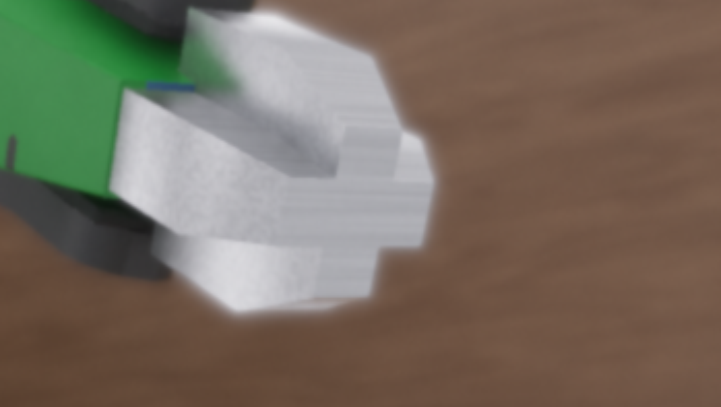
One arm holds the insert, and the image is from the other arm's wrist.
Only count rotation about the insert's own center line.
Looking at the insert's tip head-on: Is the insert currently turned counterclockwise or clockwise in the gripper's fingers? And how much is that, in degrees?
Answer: counterclockwise, 7.4°
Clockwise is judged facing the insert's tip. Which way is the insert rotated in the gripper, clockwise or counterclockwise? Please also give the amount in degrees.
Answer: counterclockwise, 7.4°
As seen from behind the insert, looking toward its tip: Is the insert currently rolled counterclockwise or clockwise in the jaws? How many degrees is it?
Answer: clockwise, 7.4°
